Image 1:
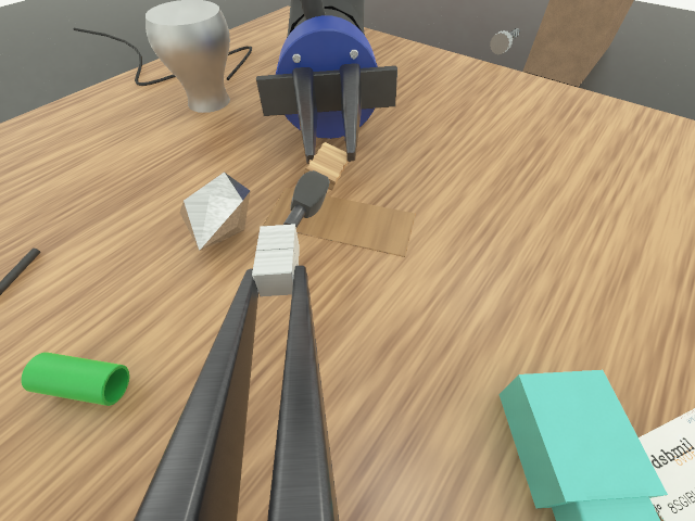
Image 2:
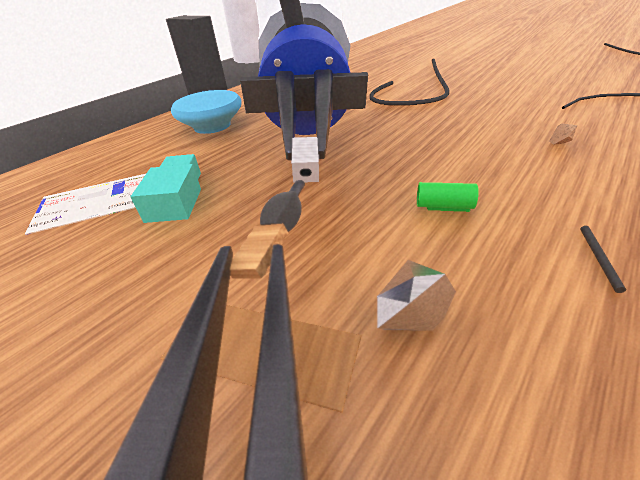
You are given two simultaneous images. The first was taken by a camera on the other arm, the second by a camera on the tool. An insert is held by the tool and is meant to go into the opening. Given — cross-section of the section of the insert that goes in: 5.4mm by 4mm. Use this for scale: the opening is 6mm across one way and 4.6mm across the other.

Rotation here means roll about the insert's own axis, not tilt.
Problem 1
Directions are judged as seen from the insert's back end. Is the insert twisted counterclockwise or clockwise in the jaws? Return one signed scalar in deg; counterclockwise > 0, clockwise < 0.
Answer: 21
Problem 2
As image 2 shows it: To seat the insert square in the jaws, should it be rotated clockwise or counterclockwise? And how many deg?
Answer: Clockwise, 21°
